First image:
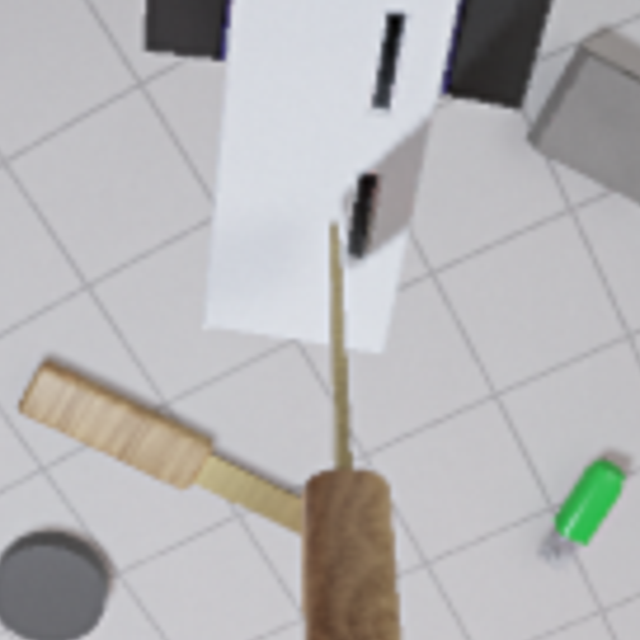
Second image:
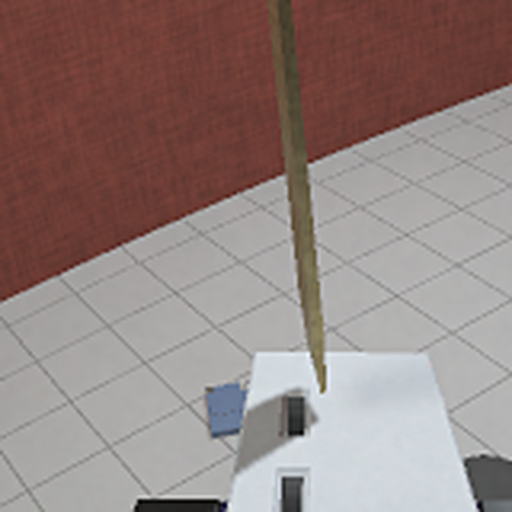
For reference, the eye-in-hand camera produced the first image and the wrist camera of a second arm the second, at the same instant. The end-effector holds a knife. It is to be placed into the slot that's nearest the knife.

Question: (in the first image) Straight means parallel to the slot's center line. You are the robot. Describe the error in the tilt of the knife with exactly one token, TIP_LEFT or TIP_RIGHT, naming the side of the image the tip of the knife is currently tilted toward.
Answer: TIP_LEFT

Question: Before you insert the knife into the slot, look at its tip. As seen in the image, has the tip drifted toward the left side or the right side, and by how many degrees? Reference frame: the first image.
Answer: The left side, 6 degrees

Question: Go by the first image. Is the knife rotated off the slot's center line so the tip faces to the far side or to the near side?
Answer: Far side

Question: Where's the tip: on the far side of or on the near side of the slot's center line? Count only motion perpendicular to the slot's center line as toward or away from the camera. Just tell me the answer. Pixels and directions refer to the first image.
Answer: Far side

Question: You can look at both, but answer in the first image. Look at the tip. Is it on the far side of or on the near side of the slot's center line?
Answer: Far side

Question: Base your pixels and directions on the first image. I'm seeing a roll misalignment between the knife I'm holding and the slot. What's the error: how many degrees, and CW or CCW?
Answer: 7° CCW

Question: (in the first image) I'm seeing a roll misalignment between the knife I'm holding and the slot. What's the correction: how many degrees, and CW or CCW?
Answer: 7° CW

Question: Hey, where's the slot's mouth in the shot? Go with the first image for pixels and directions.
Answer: (360, 219)

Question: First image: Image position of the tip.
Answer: (333, 261)

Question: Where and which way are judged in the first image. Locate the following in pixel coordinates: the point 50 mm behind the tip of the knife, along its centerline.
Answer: (342, 485)

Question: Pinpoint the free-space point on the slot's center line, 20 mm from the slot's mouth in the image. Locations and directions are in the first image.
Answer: (346, 314)

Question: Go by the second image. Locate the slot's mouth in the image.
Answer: (295, 411)

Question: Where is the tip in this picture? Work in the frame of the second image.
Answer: (316, 367)

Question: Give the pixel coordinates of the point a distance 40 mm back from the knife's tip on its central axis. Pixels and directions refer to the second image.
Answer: (285, 66)

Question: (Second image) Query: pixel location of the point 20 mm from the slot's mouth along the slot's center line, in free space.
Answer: (295, 259)

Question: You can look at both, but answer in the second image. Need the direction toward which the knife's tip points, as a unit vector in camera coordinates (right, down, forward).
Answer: [0.09, 0.81, 0.58]

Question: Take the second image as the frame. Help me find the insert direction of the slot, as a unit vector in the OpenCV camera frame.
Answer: [0.00, 0.91, 0.41]

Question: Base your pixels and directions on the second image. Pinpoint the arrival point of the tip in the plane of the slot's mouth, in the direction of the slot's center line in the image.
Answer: (316, 399)

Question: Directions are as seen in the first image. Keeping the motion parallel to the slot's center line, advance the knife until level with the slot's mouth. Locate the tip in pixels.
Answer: (336, 241)

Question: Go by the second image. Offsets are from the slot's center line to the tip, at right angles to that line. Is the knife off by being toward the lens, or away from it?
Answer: Away from the lens, 4.4 mm.

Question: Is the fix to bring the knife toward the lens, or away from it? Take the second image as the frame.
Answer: Toward the lens, 4.4 mm.
